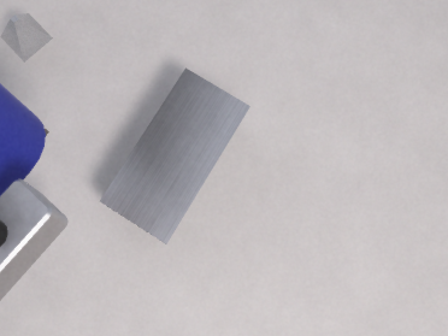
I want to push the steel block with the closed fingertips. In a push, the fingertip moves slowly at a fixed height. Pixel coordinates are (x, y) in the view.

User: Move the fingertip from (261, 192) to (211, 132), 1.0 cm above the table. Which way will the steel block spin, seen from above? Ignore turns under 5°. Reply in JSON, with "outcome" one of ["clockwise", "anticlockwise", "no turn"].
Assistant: {"outcome": "anticlockwise"}
